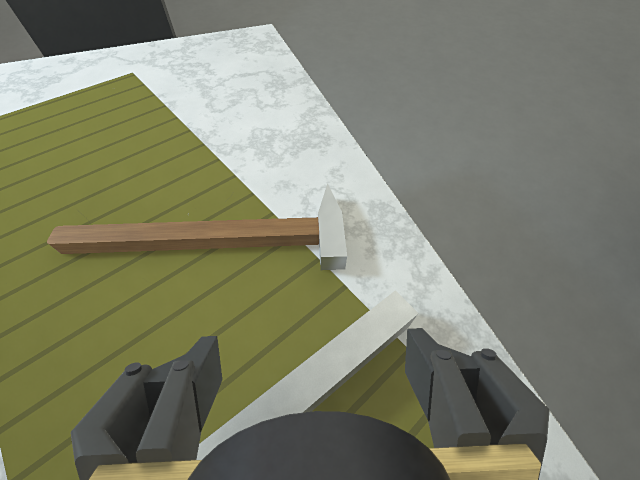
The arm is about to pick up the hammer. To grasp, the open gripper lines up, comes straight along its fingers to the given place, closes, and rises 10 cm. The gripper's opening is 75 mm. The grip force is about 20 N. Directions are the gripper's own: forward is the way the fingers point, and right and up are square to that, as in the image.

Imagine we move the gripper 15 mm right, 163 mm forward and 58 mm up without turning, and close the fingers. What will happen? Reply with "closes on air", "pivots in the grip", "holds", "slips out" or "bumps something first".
closes on air

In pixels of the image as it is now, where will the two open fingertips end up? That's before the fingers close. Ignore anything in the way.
[282, 180] and [369, 178]
